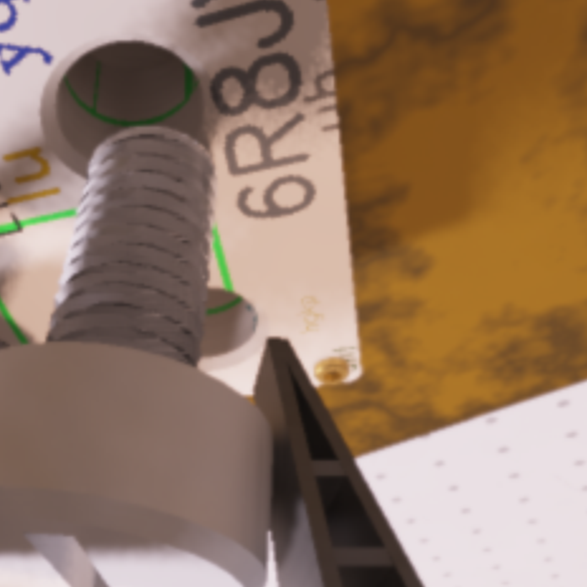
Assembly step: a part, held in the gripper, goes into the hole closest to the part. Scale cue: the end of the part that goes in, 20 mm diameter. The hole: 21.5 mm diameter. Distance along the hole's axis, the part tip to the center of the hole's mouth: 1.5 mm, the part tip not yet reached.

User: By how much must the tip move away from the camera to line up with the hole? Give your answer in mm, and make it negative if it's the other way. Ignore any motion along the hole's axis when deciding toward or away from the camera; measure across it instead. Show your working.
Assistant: Tip at [153, 175], hole at [129, 118]
Gap along the axis ≈ 1.5 mm
Pushed straight in, it lands at [153, 168]
Its miss has a component of 49.6 px further from the camera
Scale that way ≈ 5.72 px/mm
Offset = 49.6 / 5.72 = 8.7 mm
Answer: -8.7
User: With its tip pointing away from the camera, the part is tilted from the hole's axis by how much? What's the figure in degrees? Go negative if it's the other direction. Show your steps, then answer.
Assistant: Tip at [153, 175]
50 mm back along its center line: [98, 486]
If it were straight, that would be at [149, 471]
The difference has a component of 20.5 px further from the camera
At about 4.38 px/mm, that's 20.5 / 4.38 = 4.7 mm
Its back end leans asin(4.7 / 50) = 5° that way, so its tip points nearer to the camera
Answer: -5
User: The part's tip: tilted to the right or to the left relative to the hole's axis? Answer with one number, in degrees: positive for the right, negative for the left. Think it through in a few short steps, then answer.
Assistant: Tip at [153, 175]
50 mm back along its center line: [98, 486]
If it were straight, that would be at [149, 471]
The difference has a component of 50.6 px to the left
At about 9.09 px/mm, that's 50.6 / 9.09 = 5.6 mm
Its back end leans asin(5.6 / 50) = 6° that way, so its tip points to the right
Answer: 6
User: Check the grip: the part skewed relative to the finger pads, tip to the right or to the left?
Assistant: right
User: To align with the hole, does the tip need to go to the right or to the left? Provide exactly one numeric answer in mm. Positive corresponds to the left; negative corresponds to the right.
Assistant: 3.8
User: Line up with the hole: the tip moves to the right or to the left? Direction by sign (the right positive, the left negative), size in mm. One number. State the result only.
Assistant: -3.8
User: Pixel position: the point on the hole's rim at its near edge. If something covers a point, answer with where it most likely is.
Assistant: [130, 47]
